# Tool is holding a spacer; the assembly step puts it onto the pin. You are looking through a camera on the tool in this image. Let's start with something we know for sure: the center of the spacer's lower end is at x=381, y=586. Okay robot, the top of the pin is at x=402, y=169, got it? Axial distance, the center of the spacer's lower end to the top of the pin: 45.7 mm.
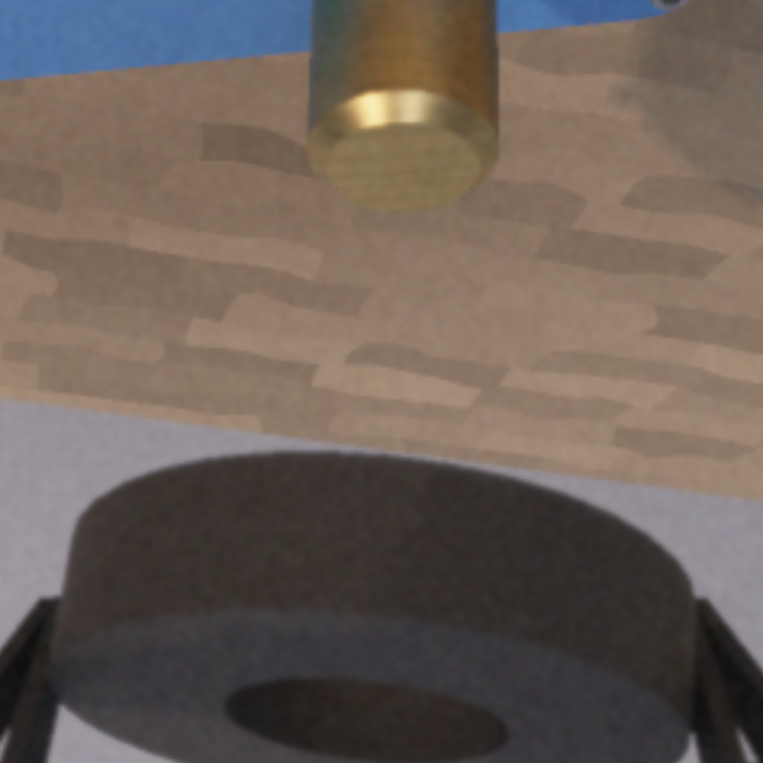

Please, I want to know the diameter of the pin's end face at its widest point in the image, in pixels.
153

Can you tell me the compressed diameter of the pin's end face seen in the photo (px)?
91

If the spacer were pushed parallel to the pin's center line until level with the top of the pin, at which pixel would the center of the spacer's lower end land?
x=388, y=150

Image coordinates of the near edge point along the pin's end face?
x=403, y=121

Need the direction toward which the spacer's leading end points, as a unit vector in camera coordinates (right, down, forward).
[0.10, -0.93, 0.36]

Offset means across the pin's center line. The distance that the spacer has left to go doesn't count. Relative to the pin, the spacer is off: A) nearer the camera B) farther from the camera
A

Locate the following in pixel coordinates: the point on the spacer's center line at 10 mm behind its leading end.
x=369, y=694

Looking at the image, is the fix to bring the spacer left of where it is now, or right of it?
The fix is to bring it right.

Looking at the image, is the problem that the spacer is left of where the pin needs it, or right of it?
It's left of it.

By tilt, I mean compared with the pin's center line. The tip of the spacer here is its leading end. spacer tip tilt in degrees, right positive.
5

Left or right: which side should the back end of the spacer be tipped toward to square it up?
Right

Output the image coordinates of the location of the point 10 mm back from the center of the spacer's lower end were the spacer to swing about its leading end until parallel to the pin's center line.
x=379, y=695

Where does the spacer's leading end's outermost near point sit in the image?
x=381, y=452
